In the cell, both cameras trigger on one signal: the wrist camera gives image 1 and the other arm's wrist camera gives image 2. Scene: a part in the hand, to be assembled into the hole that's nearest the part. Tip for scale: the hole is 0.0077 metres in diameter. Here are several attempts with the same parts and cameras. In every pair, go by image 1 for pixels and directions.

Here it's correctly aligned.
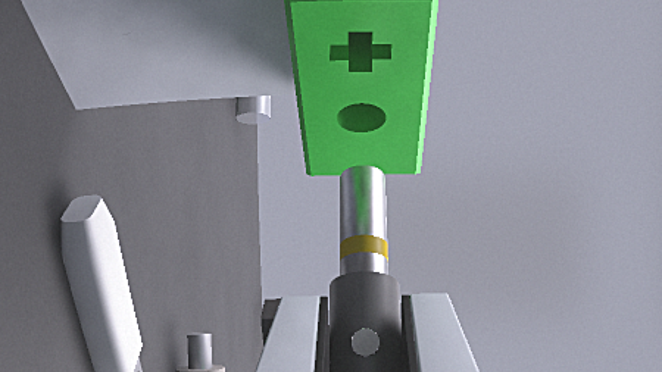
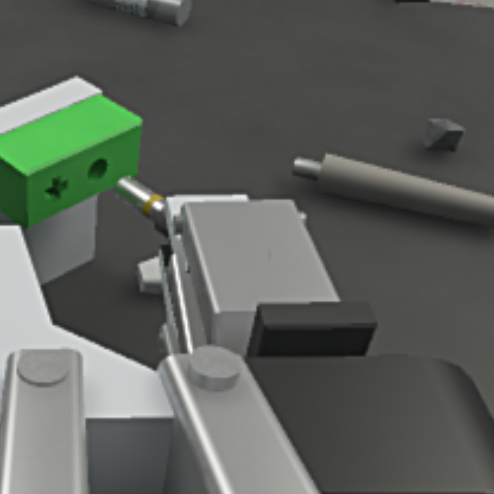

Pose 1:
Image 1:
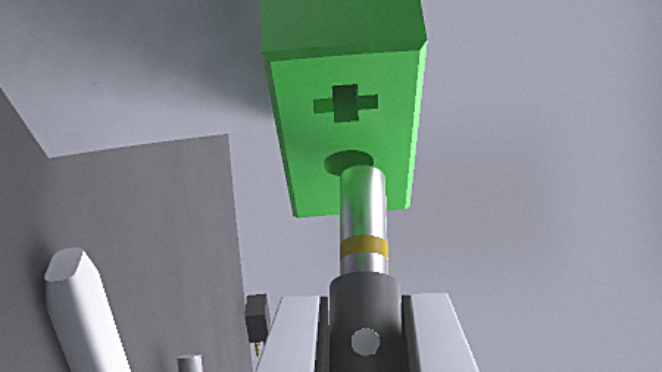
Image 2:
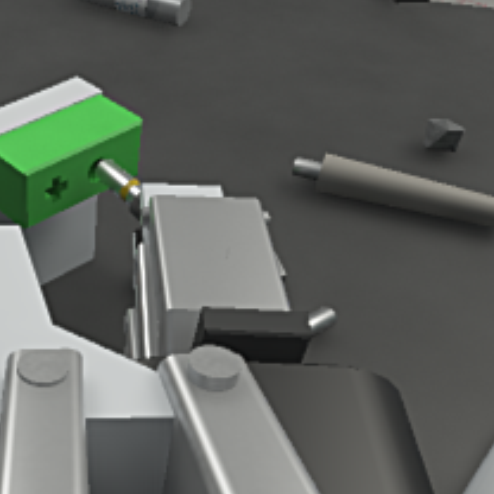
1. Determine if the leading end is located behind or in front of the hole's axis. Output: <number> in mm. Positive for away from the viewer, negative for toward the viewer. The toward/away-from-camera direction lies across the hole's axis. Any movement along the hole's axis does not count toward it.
-0.1
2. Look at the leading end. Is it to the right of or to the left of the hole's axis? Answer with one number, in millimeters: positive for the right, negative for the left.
1.9
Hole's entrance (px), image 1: (348, 163)
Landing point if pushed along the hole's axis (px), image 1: (360, 162)

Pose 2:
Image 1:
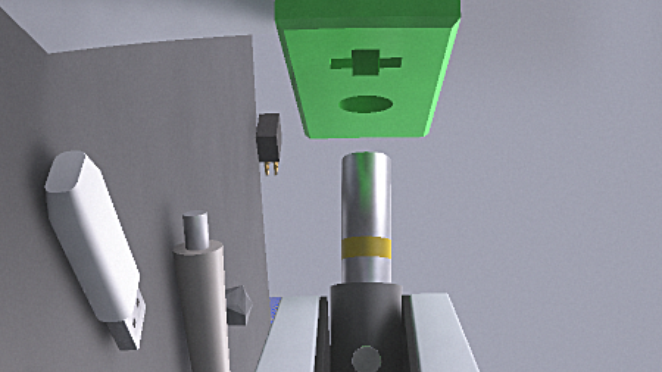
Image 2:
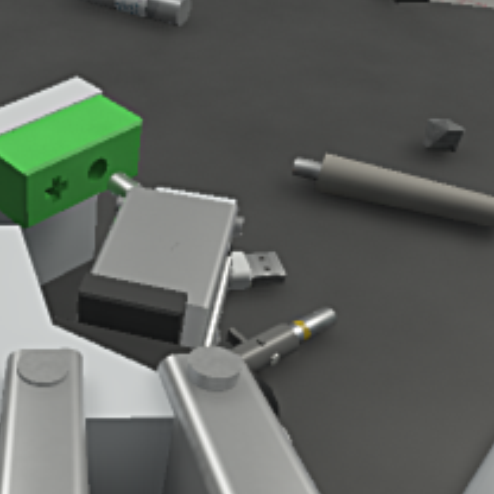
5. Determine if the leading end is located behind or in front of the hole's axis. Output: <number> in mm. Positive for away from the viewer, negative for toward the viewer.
0.0
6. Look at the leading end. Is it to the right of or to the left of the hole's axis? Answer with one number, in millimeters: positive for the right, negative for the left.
0.0
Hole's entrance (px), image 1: (365, 104)
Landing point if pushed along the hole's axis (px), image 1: (365, 104)

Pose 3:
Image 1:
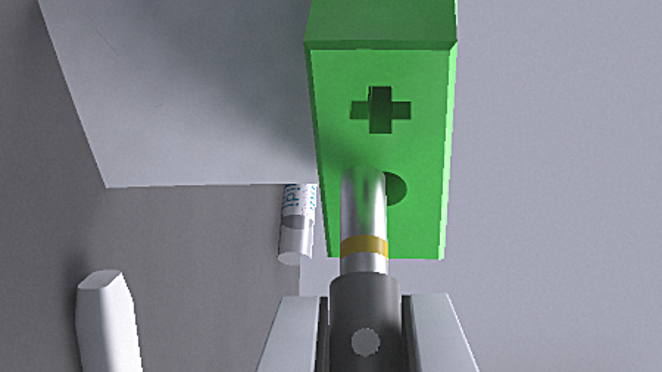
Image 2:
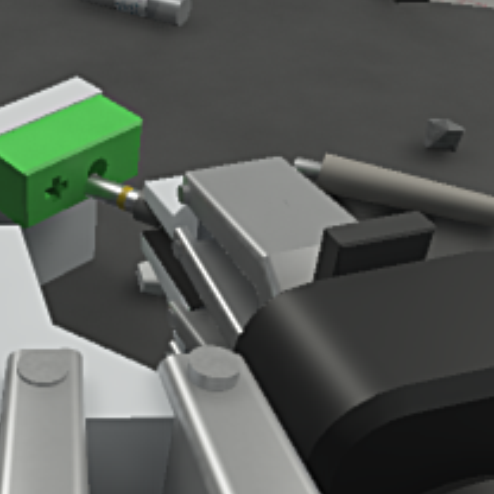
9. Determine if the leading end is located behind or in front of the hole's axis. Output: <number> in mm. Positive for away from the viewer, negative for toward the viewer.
-3.9
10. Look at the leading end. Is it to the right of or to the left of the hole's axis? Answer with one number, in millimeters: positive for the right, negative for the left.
-3.1
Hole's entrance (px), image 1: (382, 189)
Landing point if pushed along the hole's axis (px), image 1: (362, 169)
